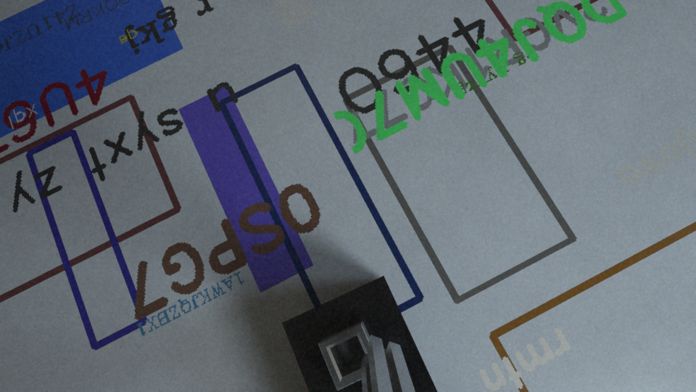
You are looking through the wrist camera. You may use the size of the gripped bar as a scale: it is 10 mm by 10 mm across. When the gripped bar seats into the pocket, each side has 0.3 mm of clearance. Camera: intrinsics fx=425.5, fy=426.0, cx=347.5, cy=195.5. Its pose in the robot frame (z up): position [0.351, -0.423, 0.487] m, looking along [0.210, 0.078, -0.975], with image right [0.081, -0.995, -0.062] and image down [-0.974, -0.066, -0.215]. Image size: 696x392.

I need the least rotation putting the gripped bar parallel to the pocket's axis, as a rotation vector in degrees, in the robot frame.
[-4, 11, 0]
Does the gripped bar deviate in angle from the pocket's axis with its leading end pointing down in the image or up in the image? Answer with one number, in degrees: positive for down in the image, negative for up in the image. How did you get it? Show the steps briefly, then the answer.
Leading end at (380, 354)
20 mm back along its center line: (385, 380)
If it were straight, that would be at (381, 365)
The difference has a component of 15.3 px down in the image
At about 3.81 px/mm, that's 15.3 / 3.81 = 4.0 mm
Its rear end leans asin(4.0 / 20) = 12° that way, so its leading end points up in the image
Answer: -12
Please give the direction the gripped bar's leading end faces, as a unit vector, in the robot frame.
[0.20, 0.06, -0.98]
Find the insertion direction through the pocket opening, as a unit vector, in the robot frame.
[0.00, 0.00, -1.00]
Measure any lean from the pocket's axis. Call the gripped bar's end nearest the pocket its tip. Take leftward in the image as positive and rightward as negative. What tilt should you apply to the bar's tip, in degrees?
-3°
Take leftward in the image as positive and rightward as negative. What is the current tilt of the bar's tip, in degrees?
3°
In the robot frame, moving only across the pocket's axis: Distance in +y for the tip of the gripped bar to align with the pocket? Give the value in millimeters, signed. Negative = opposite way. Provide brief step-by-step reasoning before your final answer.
Move right ≈ -10.8 mm, along [0.08, -1.00, 0.00]
Move down in the image ≈ 2.3 mm, along [-1.00, -0.08, 0.00]
y: -10.8 × -1.0 + 2.3 × -0.08 = 10.6 mm
Answer: 10.6
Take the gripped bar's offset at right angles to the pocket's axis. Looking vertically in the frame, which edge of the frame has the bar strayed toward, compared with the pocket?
The top edge
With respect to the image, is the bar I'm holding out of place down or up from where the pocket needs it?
up
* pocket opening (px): (349, 356)
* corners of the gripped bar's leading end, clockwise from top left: (370, 334), (400, 345), (390, 374), (361, 364)
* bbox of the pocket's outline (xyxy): [329, 335, 369, 377]
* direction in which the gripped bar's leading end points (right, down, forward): [0.01, 0.02, 1.00]
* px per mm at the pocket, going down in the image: 3.0
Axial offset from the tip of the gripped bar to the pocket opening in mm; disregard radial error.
Hard to tell when looking along the axis: probably 0 to 16 mm. A look from the side would help.
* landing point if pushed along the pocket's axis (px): (380, 349)
